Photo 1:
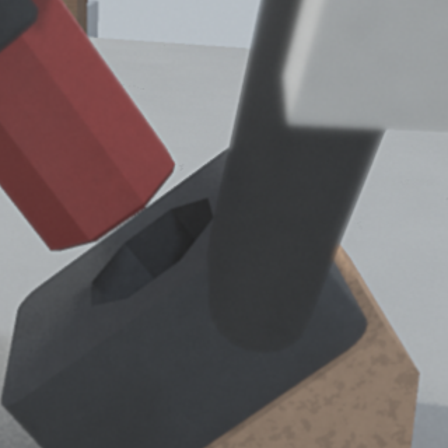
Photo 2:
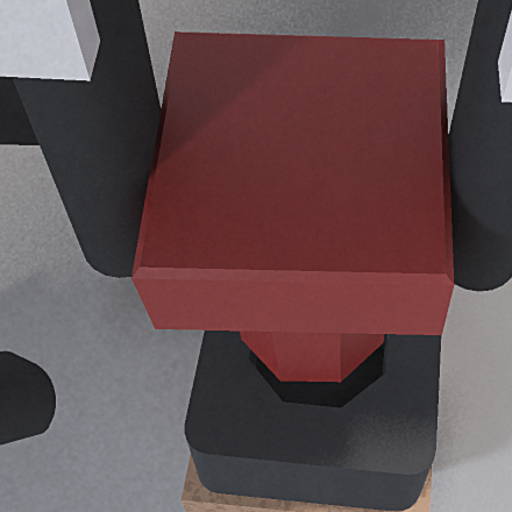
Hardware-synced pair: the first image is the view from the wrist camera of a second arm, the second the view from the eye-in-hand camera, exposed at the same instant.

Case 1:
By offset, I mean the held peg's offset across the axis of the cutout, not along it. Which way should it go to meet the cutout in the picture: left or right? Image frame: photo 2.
Right
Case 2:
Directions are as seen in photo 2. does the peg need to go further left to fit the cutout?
no
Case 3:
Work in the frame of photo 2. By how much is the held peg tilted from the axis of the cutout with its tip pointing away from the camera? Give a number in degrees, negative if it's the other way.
3
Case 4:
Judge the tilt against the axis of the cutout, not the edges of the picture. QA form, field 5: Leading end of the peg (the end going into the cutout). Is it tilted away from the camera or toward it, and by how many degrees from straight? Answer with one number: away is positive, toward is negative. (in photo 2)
3°
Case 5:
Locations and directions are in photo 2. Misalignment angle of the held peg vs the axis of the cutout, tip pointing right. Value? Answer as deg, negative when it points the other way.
2
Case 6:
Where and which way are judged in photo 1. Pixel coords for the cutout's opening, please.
[150, 250]
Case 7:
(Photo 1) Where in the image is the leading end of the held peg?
[113, 203]
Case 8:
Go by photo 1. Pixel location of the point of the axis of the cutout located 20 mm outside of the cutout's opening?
[78, 162]
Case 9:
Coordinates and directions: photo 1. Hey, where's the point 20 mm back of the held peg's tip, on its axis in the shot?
[43, 109]
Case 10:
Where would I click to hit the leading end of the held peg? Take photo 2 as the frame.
[314, 316]
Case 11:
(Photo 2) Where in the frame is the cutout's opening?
[320, 339]
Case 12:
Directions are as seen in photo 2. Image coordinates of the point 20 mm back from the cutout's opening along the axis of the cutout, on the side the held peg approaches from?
[322, 291]
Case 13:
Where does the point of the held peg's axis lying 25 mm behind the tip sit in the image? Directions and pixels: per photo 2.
[310, 253]
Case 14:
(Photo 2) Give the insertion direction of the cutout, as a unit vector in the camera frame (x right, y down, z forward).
[-0.07, 0.58, 0.81]
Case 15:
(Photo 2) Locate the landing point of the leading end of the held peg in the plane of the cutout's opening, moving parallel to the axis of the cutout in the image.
[313, 341]
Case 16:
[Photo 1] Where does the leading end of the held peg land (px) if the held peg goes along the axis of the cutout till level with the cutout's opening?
[153, 251]
